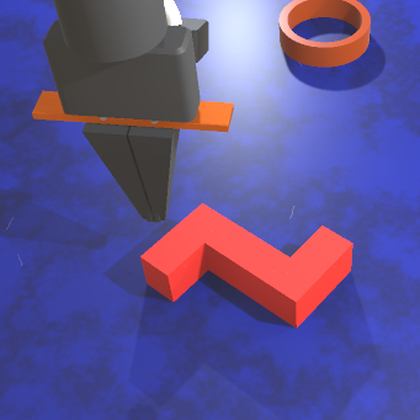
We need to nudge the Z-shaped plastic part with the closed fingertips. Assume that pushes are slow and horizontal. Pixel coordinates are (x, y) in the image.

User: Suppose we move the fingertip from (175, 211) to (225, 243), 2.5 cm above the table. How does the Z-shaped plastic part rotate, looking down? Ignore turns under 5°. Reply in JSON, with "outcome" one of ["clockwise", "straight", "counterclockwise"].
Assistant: {"outcome": "straight"}

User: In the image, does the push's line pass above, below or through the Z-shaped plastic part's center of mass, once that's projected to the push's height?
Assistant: Through it

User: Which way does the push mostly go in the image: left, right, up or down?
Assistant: right
